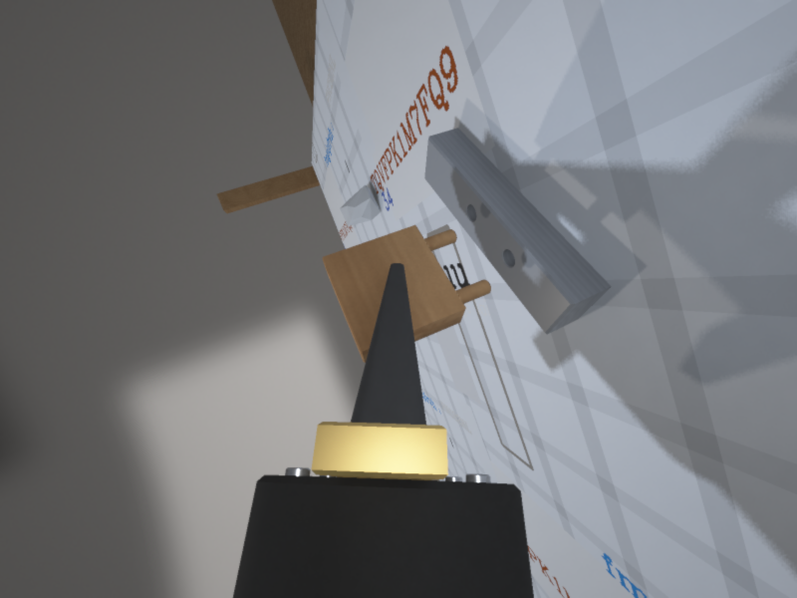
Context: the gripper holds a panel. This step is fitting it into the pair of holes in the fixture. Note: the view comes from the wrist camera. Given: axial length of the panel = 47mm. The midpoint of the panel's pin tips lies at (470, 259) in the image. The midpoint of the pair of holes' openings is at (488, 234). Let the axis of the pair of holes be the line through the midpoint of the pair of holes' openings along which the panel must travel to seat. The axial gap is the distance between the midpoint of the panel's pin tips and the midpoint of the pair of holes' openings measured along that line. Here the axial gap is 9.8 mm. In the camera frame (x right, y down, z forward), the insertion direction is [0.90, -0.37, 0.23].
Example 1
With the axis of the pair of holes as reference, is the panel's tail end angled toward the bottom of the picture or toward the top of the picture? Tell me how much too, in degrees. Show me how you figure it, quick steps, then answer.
Leading end at (470, 259)
30 mm back along its center line: (390, 289)
If it were straight, that would be at (391, 291)
The difference has a component of 1.5 px toward the top of the picture
At about 3.07 px/mm, that's 1.5 / 3.07 = 0.5 mm
Its tail end leans asin(0.5 / 30) = 1° that way, so its leading end points toward the bottom of the picture
=> up, 1 degree
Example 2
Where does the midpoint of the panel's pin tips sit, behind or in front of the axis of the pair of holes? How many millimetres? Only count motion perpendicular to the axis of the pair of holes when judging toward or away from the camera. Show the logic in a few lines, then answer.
Leading end at (470, 259), pair of holes at (488, 234)
Gap along the axis ≈ 9.8 mm
Pushed straight in, it lands at (494, 249)
Its miss has a component of 0.4 px away from the viewer
Scale that way ≈ 1.55 px/mm
Offset = 0.4 / 1.55 = 0.3 mm
=> behind, 0.3 mm
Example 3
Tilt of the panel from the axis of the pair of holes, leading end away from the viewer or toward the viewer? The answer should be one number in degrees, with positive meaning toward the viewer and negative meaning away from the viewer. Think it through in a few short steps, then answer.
Leading end at (470, 259)
30 mm back along its center line: (390, 289)
If it were straight, that would be at (391, 291)
The difference has a component of 0.8 px away from the viewer
At about 0.69 px/mm, that's 0.8 / 0.69 = 1.2 mm
Its tail end leans asin(1.2 / 30) = 2° that way, so its leading end points toward the viewer
=> +2
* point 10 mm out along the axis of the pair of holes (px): (464, 244)
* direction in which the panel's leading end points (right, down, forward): [0.91, -0.36, 0.19]
